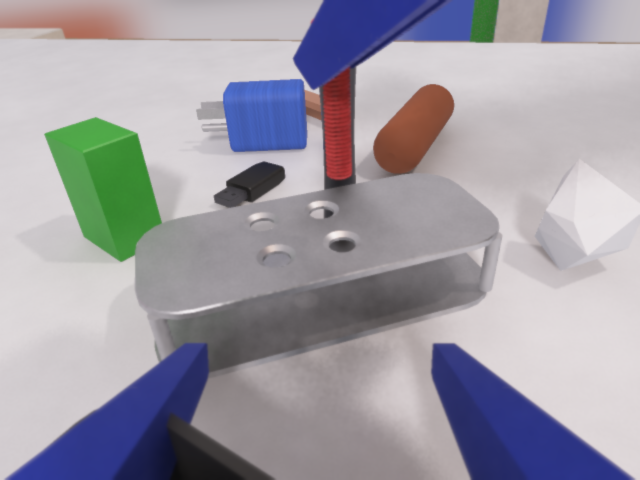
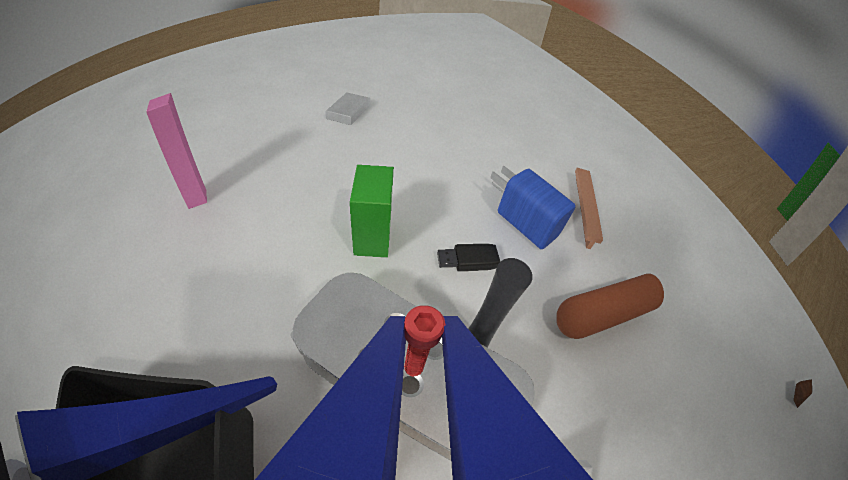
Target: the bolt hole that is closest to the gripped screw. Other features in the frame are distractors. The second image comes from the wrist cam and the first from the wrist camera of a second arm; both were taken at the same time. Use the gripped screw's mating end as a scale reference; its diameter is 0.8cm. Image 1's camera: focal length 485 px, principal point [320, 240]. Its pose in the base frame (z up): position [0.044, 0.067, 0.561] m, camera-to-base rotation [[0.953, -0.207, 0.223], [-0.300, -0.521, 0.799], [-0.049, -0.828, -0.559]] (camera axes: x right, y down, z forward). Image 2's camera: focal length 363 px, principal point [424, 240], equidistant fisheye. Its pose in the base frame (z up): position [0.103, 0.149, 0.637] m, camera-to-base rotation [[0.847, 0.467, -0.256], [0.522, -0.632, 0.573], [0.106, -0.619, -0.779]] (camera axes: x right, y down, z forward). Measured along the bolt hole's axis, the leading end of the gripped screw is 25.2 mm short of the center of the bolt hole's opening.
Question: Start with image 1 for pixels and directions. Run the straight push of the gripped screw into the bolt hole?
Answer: Yes. It's lined up and straight, so guide it straight in.
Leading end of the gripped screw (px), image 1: [339, 174]
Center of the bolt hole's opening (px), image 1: [342, 241]
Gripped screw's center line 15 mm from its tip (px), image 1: [337, 127]
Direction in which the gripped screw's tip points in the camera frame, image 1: [0.05, 0.83, 0.56]
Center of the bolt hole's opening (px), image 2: [410, 384]
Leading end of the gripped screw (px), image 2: [413, 367]
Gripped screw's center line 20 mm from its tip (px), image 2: [418, 350]
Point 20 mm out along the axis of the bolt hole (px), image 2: [413, 371]
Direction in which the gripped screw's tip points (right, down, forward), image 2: [-0.10, 0.62, 0.78]
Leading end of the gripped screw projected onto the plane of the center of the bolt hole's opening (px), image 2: [409, 384]
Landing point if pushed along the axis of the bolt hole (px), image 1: [341, 241]
